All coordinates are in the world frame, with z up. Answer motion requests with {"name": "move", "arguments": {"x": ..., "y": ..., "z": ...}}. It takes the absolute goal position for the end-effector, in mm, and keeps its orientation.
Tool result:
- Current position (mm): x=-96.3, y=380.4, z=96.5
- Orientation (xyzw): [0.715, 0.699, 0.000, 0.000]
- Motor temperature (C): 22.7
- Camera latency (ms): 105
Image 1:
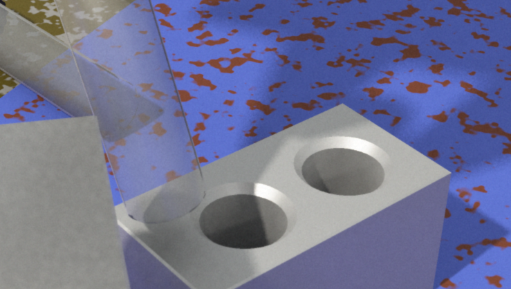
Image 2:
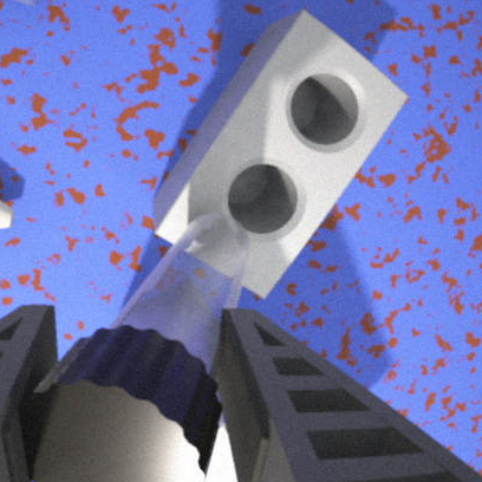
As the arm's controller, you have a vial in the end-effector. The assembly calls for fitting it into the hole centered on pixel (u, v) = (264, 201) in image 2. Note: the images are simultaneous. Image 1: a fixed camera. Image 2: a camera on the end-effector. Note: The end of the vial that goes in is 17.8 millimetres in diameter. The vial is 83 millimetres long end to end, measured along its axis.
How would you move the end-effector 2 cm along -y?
{"name": "move", "arguments": {"x": -96.3, "y": 360.4, "z": 96.5}}
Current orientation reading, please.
[0.715, 0.699, 0.000, 0.000]
